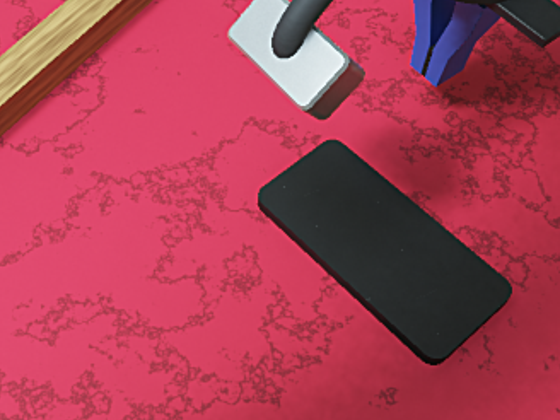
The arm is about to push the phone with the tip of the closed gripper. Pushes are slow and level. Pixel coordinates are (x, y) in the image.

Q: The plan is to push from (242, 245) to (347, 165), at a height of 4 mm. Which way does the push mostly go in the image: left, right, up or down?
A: right

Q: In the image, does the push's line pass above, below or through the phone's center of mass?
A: Above it

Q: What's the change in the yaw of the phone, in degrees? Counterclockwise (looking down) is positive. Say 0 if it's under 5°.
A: -43
